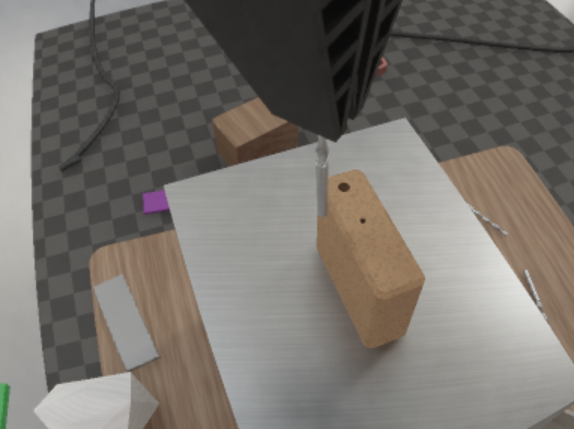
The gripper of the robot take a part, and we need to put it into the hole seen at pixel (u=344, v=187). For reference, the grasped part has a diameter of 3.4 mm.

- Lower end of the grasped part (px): (322, 212)
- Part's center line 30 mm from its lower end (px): (321, 147)
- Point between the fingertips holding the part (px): (317, 110)
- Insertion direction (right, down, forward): [-0.01, 0.68, 0.73]
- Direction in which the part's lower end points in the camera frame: [0.02, 0.64, 0.77]
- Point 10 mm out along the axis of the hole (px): (345, 167)
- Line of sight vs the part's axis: 33 degrees
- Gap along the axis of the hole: 9 mm
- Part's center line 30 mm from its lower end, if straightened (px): (325, 142)
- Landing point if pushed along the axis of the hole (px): (322, 229)

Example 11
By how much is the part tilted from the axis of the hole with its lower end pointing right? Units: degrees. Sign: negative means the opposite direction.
+1

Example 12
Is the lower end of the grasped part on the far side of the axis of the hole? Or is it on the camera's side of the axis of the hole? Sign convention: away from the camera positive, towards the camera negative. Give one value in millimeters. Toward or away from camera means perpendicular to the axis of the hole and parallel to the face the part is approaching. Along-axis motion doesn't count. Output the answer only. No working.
-18

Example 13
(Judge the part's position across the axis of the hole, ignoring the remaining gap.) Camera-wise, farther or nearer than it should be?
Nearer
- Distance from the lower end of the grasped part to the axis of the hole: 19 mm
